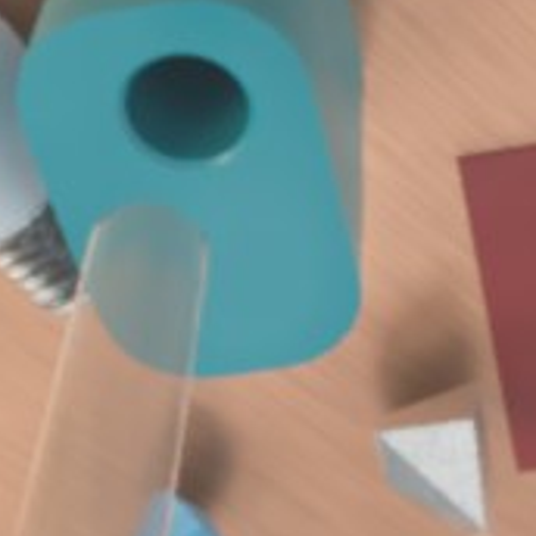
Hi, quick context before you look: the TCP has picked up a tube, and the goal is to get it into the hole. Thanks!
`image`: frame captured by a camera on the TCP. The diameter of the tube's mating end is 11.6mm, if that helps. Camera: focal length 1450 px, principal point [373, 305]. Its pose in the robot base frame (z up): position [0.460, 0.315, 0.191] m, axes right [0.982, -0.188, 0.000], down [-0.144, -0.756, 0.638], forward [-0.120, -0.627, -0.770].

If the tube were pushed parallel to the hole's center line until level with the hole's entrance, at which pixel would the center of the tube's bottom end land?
[177, 110]
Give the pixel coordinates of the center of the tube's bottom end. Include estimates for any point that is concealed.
[150, 245]
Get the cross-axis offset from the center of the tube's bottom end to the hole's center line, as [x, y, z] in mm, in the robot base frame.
[1.0, -0.5, 0.0]
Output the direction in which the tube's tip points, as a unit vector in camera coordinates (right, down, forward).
[0.00, -0.64, 0.77]
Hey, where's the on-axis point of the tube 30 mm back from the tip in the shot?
[106, 467]
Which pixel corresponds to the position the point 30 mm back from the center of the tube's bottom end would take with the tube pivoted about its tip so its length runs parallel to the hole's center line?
[106, 468]
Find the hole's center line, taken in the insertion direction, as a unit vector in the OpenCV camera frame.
[0.00, -0.64, 0.77]
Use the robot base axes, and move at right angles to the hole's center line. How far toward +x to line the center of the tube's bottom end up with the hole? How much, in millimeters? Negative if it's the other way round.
1.0
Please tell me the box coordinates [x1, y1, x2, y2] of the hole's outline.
[124, 57, 249, 164]
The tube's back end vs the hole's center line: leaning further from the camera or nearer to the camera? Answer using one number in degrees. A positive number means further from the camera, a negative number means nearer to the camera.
0
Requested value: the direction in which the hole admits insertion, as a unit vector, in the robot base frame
[0.00, 0.00, -1.00]
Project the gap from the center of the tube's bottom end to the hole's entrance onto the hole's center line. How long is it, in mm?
24.9 mm
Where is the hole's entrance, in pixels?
[187, 112]
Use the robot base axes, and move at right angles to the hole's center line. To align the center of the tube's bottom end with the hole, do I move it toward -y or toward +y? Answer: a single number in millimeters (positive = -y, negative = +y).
0.5
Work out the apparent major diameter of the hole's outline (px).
126 px
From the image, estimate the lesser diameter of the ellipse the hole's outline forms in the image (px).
105 px
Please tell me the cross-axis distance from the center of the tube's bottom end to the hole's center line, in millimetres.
1.1 mm
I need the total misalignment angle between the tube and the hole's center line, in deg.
0°
